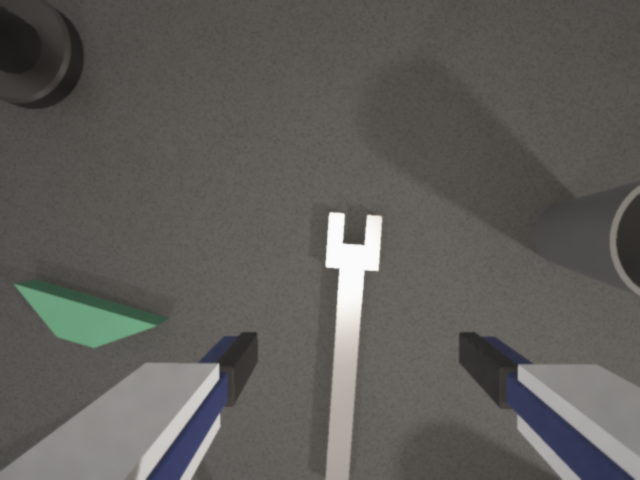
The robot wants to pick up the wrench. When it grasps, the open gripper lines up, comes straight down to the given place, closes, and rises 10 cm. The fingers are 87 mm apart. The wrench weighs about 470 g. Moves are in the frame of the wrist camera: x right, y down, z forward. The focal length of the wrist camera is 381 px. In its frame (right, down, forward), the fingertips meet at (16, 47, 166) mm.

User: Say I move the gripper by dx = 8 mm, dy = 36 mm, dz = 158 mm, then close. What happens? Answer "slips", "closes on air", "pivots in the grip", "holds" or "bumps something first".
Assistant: holds

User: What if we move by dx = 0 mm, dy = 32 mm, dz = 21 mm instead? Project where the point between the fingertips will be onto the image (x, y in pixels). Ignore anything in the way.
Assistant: (352, 399)

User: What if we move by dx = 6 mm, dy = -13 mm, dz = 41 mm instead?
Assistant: (360, 302)
